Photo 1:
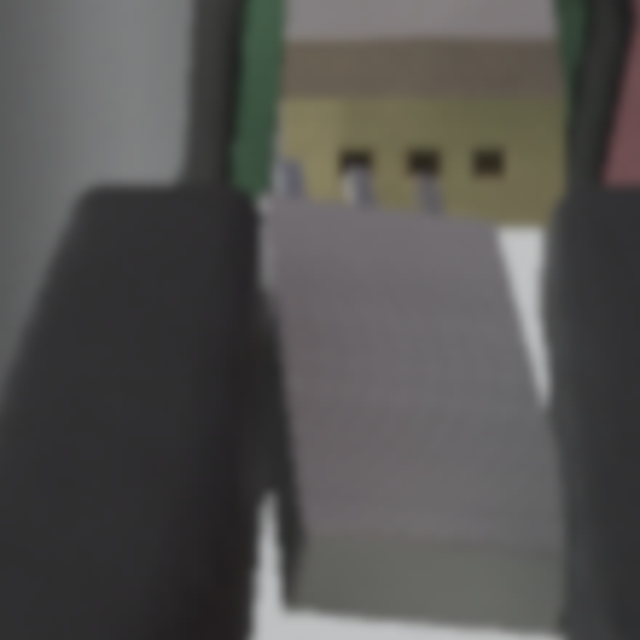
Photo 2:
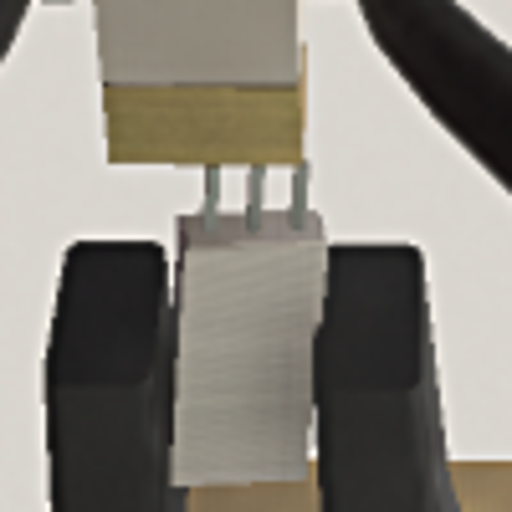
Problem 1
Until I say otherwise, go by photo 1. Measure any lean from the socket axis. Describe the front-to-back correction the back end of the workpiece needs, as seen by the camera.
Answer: Leaning toward the camera
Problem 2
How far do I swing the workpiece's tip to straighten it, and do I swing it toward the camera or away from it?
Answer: 3°, away from the camera
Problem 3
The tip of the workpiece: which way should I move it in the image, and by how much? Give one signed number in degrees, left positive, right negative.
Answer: -6°
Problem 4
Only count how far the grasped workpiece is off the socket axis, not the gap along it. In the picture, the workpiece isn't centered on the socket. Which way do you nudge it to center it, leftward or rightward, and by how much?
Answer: Rightward, 3 mm
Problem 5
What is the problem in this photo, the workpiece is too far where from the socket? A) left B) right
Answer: A
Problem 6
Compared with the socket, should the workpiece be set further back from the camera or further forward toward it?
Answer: Further back
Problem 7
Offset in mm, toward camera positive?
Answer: 2 mm
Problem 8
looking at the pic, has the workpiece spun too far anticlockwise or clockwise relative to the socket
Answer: clockwise
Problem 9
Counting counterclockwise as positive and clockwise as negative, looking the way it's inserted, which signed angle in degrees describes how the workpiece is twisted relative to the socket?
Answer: -12°
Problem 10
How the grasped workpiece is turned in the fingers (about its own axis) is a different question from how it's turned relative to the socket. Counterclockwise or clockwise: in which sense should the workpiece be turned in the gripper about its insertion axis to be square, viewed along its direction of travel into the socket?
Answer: Counterclockwise
